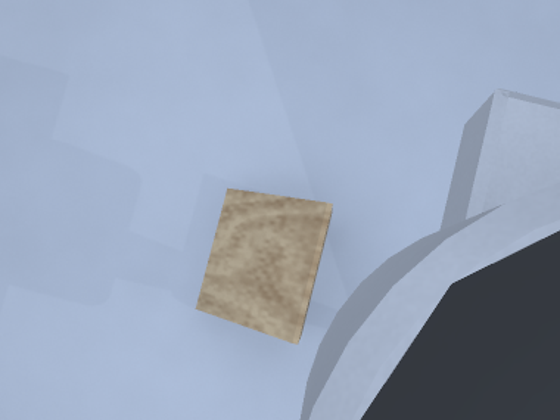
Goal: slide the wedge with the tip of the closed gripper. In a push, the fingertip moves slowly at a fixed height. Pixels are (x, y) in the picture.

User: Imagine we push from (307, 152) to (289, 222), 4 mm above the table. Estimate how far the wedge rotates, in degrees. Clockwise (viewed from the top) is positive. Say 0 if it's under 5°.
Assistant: 0

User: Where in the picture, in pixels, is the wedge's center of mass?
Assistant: (276, 264)

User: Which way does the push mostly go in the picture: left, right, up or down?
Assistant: down
